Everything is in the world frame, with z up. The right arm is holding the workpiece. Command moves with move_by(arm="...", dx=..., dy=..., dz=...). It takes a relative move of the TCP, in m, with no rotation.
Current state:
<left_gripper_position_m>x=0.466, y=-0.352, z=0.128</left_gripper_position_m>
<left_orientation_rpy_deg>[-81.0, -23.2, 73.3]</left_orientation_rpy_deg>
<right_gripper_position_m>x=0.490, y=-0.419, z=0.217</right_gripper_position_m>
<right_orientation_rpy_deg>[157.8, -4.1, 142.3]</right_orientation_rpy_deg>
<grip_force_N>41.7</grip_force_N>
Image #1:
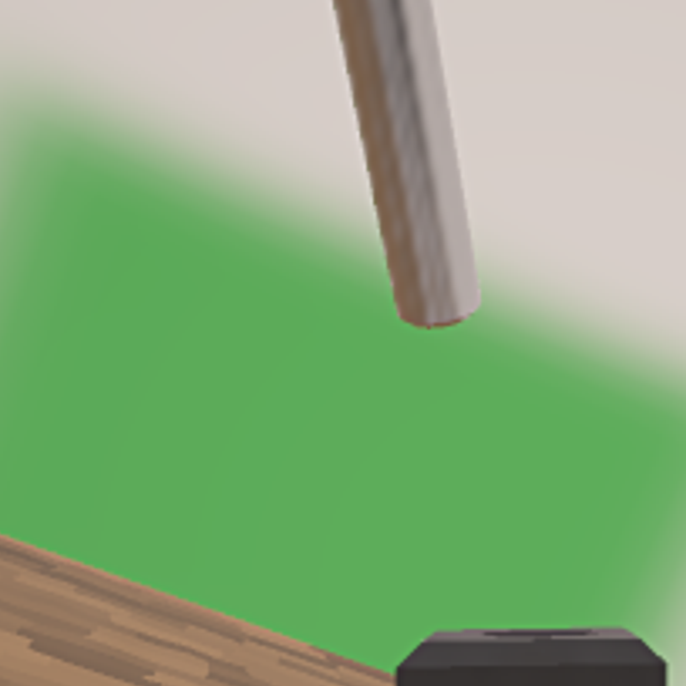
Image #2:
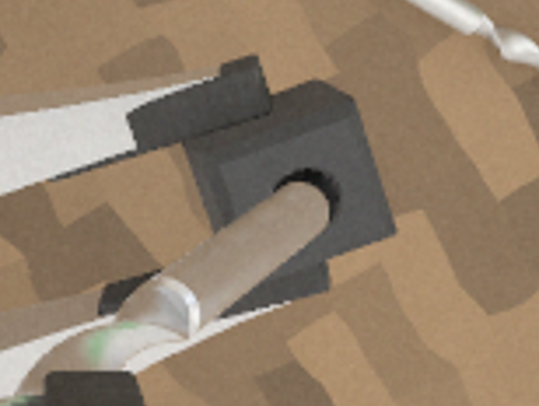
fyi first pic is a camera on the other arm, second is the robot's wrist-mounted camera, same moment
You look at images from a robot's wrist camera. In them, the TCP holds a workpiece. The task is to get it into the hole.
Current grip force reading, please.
41.7 N
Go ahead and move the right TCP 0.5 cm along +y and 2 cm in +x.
move_by(arm="right", dx=0.020, dy=0.005, dz=0.000)
